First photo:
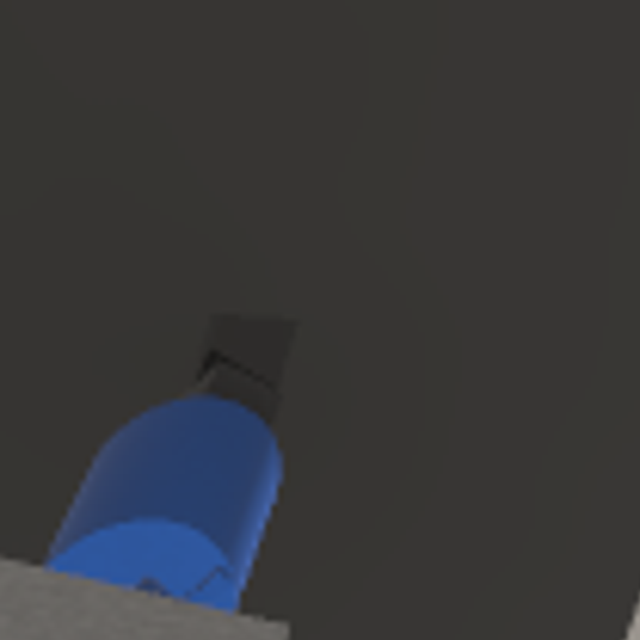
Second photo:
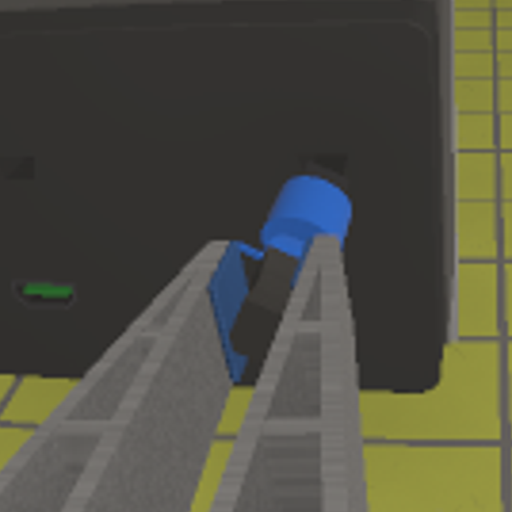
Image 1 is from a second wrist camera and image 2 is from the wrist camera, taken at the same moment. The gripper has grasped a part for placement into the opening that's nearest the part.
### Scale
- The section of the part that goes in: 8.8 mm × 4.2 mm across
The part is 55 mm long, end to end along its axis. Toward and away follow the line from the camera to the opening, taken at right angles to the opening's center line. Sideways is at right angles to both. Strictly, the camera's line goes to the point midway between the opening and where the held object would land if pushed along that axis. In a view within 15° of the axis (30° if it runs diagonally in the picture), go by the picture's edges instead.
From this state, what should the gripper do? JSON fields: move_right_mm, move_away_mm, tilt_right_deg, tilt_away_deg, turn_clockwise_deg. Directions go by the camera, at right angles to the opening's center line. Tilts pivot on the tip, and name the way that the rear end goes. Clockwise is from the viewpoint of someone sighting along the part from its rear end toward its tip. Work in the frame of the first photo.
{"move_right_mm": 0.6, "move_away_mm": -1.2, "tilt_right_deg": 0, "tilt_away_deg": 0, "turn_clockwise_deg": -27}
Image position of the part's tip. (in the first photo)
(211, 413)
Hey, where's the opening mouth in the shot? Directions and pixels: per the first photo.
(236, 377)
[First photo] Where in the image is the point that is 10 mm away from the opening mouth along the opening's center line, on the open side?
(210, 443)
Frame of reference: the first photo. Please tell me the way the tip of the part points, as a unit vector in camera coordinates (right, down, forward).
[-0.01, -0.43, 0.90]
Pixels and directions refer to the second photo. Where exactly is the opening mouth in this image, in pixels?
(323, 167)
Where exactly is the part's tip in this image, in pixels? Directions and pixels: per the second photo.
(325, 178)
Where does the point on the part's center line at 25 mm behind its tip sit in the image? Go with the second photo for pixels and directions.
(302, 239)
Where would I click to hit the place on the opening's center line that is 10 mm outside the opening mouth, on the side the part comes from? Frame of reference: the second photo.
(314, 188)
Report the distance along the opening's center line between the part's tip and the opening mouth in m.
0.0038 m
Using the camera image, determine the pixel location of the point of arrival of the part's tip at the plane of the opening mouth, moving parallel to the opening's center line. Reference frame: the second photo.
(328, 170)
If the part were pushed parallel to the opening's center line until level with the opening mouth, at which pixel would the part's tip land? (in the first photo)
(221, 389)
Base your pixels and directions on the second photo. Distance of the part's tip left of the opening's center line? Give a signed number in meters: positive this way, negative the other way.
-0.0013
